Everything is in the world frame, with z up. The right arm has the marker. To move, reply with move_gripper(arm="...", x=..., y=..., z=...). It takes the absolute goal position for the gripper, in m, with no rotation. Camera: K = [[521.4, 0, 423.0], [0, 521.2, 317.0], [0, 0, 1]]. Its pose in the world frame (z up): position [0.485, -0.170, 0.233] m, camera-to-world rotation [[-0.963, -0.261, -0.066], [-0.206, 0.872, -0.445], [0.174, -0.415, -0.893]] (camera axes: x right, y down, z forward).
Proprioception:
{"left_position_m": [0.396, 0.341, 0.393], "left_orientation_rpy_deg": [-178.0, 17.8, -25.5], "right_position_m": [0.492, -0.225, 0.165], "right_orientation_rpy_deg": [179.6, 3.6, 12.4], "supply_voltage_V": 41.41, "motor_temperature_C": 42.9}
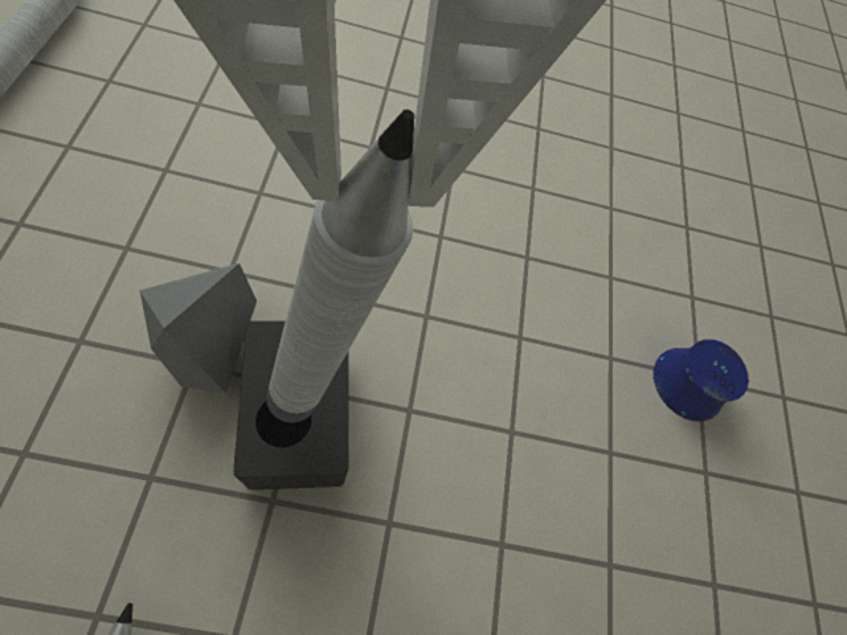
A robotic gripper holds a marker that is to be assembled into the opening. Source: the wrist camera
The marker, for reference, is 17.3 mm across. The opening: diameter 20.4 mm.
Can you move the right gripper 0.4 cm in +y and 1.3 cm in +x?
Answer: move_gripper(arm="right", x=0.505, y=-0.221, z=0.165)
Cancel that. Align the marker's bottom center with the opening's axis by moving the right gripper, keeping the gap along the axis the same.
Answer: move_gripper(arm="right", x=0.495, y=-0.221, z=0.165)
